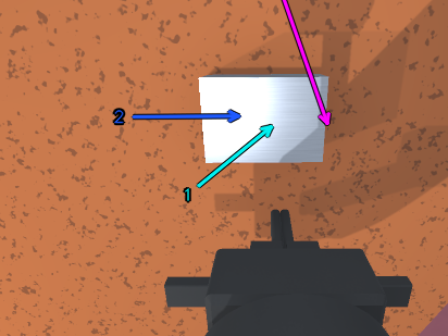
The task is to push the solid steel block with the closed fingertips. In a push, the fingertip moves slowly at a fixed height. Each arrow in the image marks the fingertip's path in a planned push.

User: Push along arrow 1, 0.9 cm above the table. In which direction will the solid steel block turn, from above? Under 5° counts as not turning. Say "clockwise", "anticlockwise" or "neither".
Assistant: neither
